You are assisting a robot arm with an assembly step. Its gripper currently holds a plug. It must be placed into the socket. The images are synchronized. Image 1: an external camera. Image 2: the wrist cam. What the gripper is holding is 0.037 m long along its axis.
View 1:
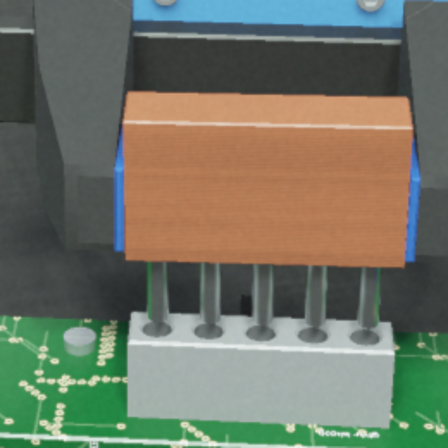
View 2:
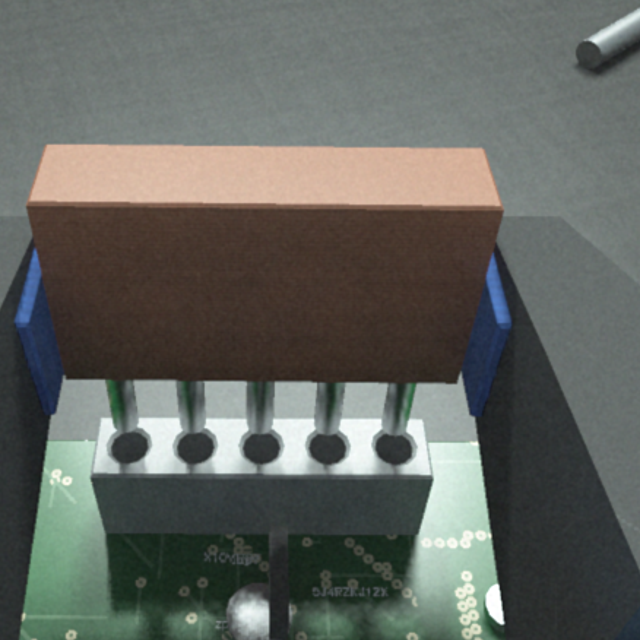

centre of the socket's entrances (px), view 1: (260, 331)
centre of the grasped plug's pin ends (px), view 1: (262, 319)
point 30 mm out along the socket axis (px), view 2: (261, 271)
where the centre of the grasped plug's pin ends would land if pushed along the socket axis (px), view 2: (259, 437)
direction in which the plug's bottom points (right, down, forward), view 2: [0.00, 0.72, 0.69]
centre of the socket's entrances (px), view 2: (261, 445)
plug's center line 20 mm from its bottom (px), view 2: (262, 306)
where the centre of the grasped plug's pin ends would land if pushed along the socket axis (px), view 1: (261, 335)
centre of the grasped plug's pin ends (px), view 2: (259, 423)

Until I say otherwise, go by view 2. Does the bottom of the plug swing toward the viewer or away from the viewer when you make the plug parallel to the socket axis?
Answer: away
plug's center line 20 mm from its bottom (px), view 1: (265, 208)

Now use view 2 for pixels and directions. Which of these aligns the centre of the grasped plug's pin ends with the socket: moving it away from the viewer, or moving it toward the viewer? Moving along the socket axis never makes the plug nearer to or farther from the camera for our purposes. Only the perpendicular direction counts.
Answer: toward

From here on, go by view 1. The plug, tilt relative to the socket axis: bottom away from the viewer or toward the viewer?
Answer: away

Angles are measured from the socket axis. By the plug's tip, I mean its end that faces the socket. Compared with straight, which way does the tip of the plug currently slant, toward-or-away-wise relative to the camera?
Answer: Away from the camera
